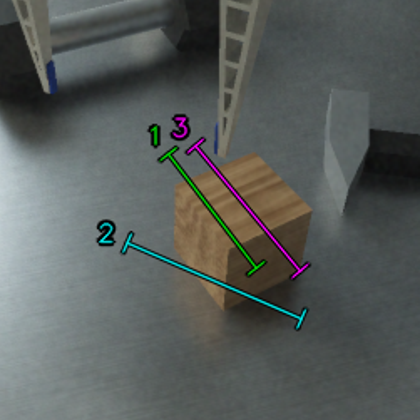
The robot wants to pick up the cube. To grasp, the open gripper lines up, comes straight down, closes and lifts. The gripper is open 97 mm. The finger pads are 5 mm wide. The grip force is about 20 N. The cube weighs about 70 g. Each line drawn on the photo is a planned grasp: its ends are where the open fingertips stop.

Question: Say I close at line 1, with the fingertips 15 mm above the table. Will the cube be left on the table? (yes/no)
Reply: yes
